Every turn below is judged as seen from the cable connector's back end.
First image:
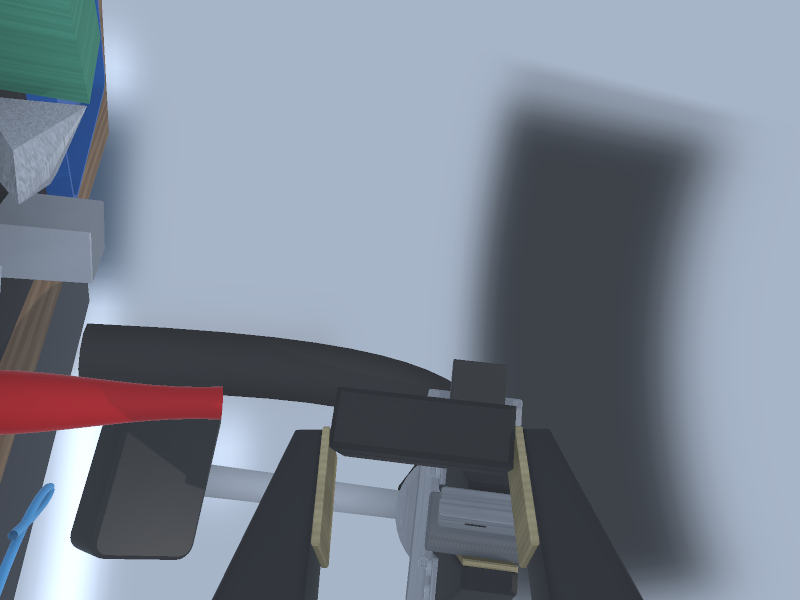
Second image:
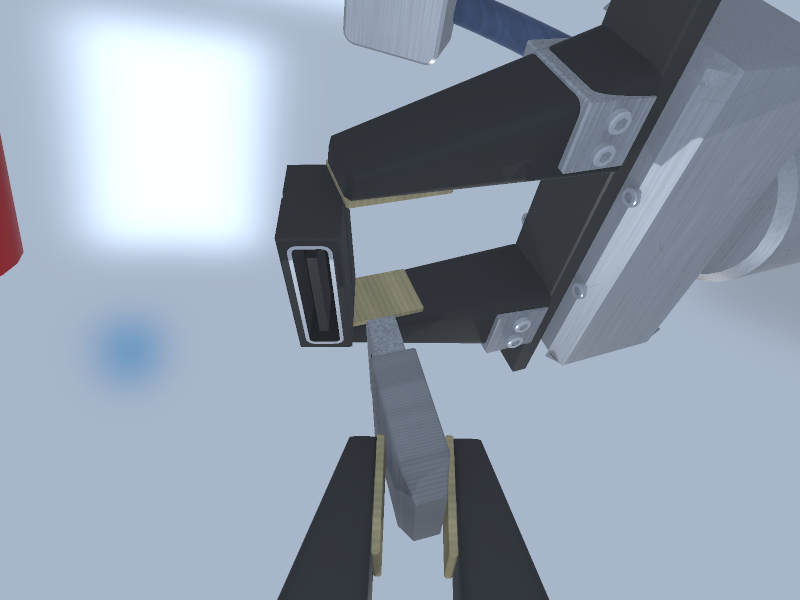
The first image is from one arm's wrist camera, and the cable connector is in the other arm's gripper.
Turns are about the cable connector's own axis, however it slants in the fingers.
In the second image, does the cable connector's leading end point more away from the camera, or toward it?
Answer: Away
